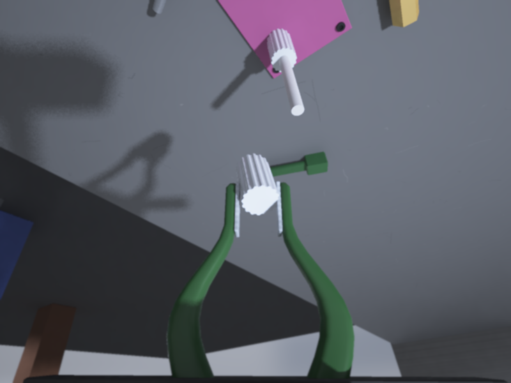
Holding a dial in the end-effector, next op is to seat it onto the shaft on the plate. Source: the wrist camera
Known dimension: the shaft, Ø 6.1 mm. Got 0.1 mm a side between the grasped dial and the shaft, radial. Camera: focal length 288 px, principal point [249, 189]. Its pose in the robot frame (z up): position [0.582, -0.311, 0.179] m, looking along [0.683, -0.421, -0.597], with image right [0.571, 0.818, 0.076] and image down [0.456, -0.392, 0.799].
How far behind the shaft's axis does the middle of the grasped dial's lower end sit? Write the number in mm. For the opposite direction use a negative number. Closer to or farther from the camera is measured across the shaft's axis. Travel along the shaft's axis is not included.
4.0
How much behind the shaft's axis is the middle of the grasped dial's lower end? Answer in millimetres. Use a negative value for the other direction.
4.0
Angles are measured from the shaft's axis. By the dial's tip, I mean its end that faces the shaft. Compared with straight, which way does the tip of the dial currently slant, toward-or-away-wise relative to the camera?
Away from the camera
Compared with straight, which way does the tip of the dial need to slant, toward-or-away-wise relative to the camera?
Toward the camera
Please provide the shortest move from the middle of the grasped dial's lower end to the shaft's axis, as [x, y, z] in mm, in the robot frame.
[6.2, 24.7, 0.0]
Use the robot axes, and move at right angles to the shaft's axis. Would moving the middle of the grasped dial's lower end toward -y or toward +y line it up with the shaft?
+y
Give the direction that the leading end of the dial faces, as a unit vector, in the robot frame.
[0.19, -0.20, -0.96]
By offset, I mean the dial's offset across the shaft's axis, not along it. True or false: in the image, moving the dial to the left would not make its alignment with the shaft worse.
False
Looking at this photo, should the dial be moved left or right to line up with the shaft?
It should be moved right.
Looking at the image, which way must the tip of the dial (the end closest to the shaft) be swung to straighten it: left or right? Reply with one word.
right
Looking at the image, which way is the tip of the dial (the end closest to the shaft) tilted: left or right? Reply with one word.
left
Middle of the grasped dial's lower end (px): [252, 168]
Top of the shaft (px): [297, 110]
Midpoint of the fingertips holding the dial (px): [257, 185]
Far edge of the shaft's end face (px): [298, 115]
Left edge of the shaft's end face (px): [291, 111]
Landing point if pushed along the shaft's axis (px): [247, 127]
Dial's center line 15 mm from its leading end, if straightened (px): [255, 195]
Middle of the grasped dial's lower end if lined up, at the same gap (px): [308, 150]
